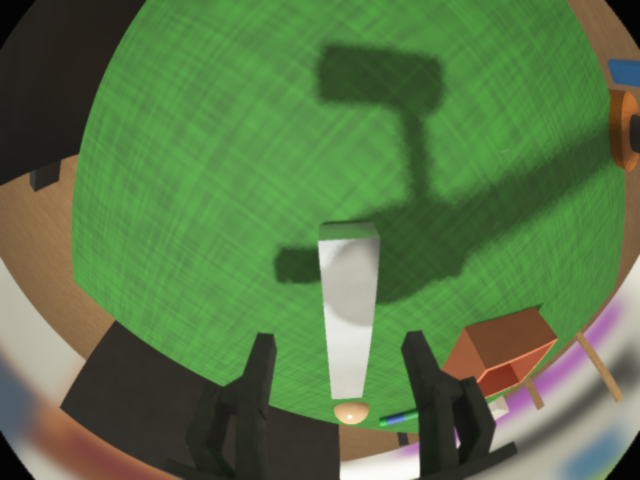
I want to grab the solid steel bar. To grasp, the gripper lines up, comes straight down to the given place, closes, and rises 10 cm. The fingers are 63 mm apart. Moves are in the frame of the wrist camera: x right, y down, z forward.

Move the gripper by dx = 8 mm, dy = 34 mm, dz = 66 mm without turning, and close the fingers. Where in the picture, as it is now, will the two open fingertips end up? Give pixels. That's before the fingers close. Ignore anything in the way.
(303, 345) and (382, 344)

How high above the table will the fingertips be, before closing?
7 mm

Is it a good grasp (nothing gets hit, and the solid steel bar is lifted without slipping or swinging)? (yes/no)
yes
